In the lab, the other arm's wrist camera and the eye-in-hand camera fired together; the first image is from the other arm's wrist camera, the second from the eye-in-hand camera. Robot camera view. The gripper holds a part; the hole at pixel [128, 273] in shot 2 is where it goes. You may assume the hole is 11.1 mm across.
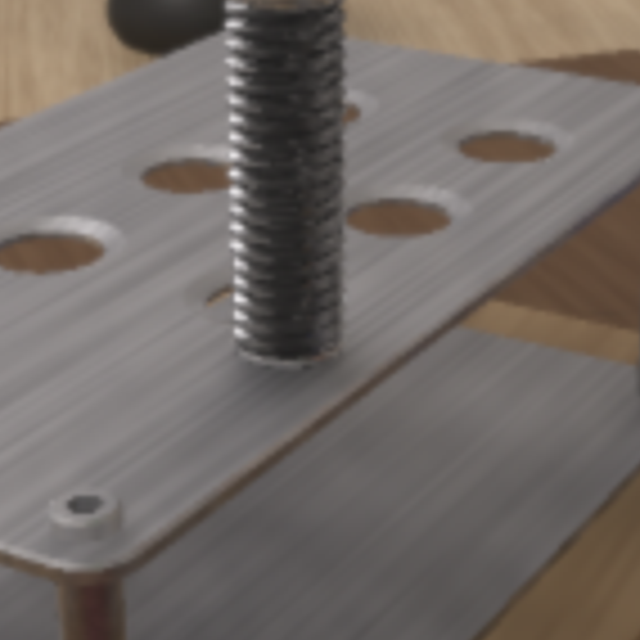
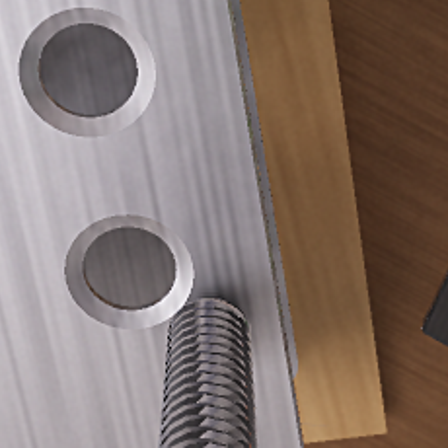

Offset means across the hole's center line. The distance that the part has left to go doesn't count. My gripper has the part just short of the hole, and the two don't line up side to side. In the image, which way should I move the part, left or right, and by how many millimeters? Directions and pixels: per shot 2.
Left, 10.1 mm
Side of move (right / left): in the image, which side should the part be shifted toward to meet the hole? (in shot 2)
Left
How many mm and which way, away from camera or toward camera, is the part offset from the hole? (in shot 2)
6.7 mm away from the camera.
